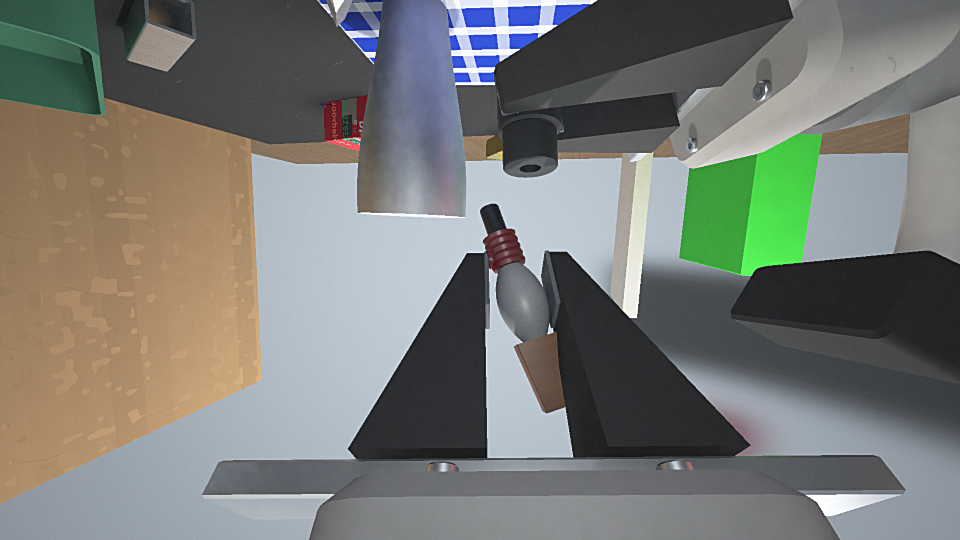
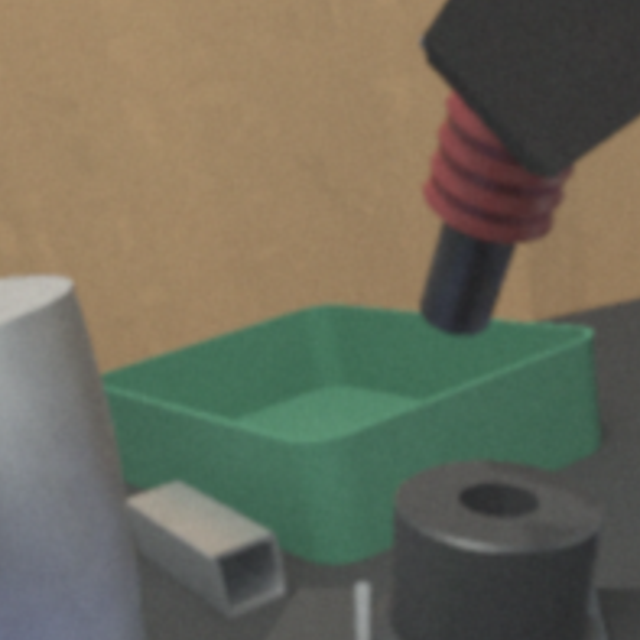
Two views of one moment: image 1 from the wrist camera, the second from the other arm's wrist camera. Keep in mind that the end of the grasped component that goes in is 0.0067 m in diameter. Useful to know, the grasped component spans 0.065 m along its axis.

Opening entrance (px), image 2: (498, 499)
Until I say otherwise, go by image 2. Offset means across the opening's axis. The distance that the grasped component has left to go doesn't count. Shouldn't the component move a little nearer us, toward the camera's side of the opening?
Yes
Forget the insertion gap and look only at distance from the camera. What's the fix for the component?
Move it toward the camera.
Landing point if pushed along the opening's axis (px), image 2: (444, 436)
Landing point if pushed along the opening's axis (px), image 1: (488, 174)
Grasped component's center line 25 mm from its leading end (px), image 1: (513, 276)
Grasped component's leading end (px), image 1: (488, 208)
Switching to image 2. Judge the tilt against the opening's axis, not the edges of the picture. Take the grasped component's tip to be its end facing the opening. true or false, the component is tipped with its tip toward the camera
false
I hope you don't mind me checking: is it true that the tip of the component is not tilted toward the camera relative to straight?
Yes
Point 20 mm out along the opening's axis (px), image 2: (524, 258)
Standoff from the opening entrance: 0.0117 m
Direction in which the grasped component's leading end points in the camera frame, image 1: [-0.30, -0.91, 0.28]
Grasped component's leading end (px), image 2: (453, 314)
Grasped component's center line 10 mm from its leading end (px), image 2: (486, 213)
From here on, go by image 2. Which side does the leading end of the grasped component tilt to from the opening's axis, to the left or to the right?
Left
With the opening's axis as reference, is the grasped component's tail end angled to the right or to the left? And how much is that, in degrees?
Right, 12°
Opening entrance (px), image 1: (530, 168)
